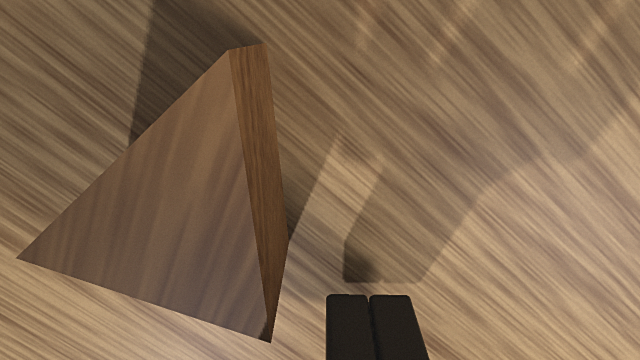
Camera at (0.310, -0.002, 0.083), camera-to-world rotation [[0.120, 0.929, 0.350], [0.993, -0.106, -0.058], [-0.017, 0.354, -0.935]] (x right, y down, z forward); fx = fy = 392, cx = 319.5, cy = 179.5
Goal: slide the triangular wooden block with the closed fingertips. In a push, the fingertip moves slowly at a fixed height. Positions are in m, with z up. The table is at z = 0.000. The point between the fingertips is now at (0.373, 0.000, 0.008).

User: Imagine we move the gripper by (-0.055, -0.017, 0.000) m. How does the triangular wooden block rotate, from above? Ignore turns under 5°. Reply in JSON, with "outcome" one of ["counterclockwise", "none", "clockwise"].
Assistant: {"outcome": "counterclockwise"}
